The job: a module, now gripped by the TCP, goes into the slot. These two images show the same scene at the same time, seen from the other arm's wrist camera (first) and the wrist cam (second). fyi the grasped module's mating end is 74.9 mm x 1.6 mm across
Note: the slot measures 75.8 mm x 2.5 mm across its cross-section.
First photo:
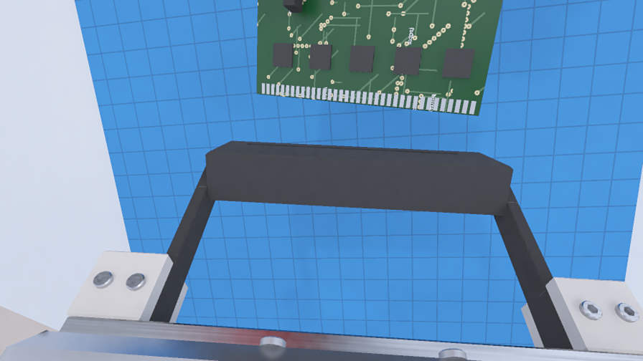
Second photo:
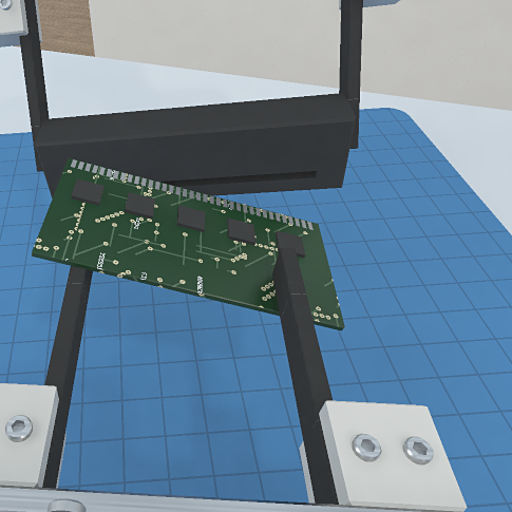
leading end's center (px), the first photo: [354, 103]
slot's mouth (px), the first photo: [351, 148]
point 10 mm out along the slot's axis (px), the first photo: [353, 121]
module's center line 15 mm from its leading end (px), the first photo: [358, 54]
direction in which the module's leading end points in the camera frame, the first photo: [-0.07, 0.95, 0.29]
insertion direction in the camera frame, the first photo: [-0.04, 0.96, 0.27]
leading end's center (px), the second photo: [195, 193]
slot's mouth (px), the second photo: [195, 182]
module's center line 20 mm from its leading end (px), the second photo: [194, 238]
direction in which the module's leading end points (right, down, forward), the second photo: [0.10, -0.69, 0.72]
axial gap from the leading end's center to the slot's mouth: 16.4 mm
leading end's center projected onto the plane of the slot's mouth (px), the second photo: [195, 162]
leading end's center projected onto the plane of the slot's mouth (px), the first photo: [351, 152]
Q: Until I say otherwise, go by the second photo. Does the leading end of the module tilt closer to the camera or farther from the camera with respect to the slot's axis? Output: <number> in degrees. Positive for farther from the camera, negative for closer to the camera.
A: 1
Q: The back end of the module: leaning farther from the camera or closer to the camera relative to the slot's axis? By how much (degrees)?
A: 1 degree closer
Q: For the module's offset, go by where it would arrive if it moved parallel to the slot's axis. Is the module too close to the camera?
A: Yes.
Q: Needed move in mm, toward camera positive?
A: -7.7 mm
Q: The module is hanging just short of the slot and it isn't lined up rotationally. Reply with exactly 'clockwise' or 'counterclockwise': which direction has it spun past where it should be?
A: clockwise
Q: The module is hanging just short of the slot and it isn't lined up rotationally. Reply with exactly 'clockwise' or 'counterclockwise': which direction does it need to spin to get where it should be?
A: counterclockwise
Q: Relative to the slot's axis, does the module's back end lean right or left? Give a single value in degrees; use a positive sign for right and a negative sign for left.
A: -2
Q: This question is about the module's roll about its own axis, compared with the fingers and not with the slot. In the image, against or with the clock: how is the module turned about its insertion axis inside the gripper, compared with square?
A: with the clock
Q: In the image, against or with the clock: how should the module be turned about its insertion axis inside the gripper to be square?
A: against the clock
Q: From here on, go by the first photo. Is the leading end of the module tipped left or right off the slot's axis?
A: left
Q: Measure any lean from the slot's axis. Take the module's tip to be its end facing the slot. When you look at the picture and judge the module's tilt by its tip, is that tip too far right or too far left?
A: The tip is too far left.
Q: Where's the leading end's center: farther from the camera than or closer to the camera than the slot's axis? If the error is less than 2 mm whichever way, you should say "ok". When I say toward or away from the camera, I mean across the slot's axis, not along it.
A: closer
